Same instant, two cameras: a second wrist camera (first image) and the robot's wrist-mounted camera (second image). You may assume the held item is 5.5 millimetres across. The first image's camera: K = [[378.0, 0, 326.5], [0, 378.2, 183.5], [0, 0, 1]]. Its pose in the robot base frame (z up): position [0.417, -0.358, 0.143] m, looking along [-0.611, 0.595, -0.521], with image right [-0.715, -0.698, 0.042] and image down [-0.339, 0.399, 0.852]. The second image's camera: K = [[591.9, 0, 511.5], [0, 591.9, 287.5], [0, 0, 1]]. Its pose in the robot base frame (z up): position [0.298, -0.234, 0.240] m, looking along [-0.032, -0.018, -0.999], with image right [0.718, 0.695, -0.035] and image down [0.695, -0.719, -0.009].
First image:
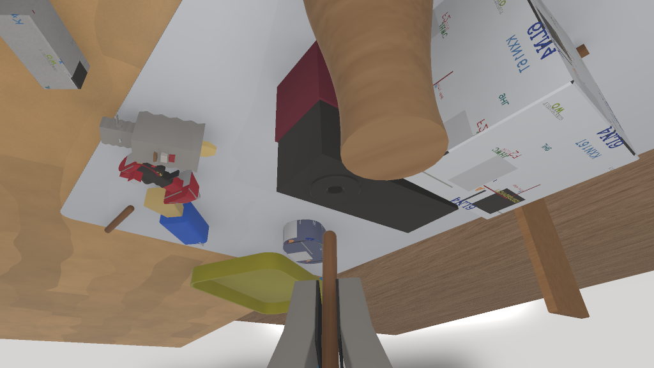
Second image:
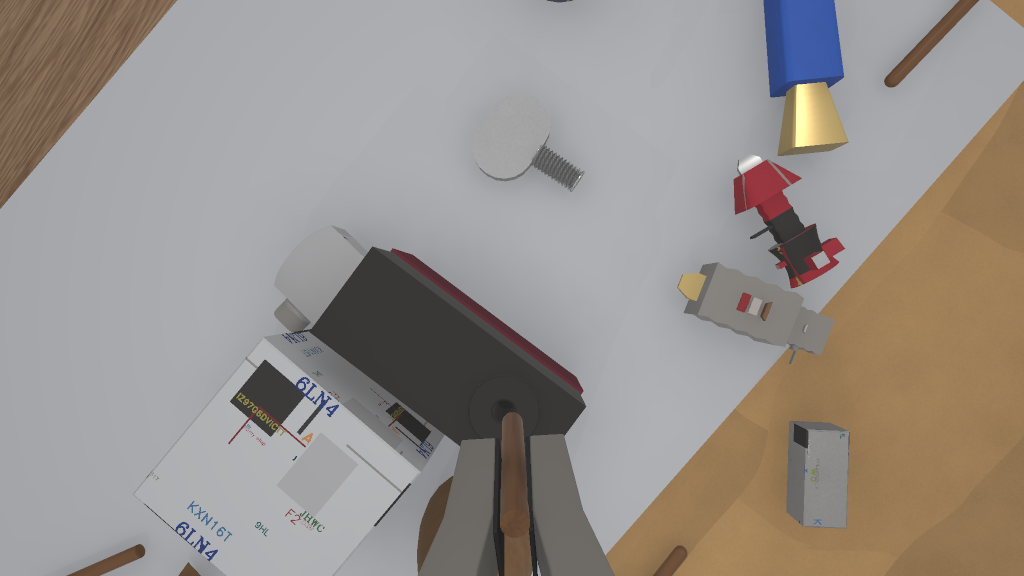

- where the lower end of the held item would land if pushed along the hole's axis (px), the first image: [327, 193]
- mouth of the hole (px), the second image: [503, 411]
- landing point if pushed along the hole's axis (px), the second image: [514, 406]
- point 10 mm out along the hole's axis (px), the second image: [502, 418]
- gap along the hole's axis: 17.6 mm
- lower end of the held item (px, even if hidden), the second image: [512, 419]
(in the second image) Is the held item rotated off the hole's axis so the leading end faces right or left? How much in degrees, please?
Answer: 2.5° left
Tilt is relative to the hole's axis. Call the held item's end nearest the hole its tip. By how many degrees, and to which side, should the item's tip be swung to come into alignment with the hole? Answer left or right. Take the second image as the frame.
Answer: 2.5 degrees, right
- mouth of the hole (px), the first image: [335, 190]
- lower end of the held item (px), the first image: [329, 231]
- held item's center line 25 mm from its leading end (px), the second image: [513, 459]
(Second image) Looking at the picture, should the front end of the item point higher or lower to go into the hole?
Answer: lower
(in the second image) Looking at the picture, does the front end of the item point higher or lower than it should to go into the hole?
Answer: higher
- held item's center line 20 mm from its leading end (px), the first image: [329, 278]
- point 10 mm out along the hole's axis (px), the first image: [336, 212]
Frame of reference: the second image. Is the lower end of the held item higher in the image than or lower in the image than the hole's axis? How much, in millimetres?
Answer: 1.6 mm higher
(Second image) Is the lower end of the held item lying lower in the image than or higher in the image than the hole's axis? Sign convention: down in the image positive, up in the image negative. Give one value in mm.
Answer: -1.6
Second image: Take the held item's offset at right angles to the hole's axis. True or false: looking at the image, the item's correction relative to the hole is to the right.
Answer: False
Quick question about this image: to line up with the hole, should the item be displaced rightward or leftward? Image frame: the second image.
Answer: It should be displaced leftward.
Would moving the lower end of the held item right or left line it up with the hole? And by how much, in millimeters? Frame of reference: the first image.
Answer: 3.2 mm right
